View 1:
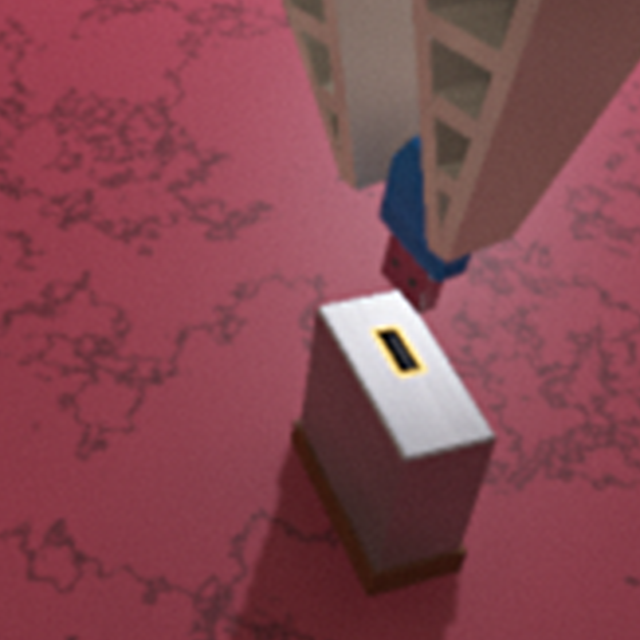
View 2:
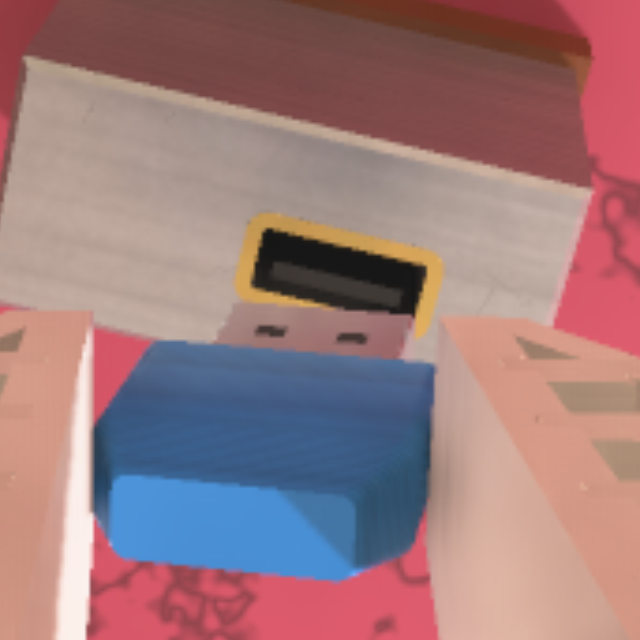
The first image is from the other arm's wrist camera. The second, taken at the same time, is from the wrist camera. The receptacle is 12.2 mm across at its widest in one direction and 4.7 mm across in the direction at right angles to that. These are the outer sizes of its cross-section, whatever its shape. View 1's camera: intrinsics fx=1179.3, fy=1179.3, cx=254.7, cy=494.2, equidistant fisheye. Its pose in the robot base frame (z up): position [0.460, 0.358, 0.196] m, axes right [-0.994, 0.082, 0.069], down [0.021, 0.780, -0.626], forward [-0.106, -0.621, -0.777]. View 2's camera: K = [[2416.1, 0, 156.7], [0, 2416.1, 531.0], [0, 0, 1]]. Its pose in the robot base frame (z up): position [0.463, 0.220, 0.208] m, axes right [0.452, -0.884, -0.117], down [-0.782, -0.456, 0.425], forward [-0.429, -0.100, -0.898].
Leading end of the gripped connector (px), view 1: [407, 290]
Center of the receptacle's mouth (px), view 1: [398, 350]
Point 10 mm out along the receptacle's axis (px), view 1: [406, 311]
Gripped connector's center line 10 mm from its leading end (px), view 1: [418, 252]
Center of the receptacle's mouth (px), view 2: [338, 276]
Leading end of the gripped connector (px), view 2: [324, 339]
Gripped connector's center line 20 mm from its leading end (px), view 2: [270, 448]
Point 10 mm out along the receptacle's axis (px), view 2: [331, 324]
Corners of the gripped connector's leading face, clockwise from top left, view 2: [236, 299], [416, 314], [412, 378], [234, 363]
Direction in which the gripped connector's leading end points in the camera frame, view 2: [0.22, -0.39, 0.89]
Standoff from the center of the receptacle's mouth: 15.9 mm
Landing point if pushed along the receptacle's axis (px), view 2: [336, 261]
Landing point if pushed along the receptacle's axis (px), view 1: [394, 352]
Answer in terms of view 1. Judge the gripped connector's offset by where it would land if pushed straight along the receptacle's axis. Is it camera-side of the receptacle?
Yes.
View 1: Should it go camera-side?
No.
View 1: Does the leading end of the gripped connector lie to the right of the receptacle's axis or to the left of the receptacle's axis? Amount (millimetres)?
0.7 mm left
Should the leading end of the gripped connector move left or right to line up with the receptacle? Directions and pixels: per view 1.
Right
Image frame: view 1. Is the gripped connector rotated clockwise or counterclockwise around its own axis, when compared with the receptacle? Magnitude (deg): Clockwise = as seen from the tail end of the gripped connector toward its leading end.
11° counterclockwise
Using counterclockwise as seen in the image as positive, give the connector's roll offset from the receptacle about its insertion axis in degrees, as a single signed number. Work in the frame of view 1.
11
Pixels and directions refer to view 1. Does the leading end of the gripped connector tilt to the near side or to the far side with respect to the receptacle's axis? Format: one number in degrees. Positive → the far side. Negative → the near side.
+5
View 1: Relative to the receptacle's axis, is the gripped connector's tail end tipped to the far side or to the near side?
Near side
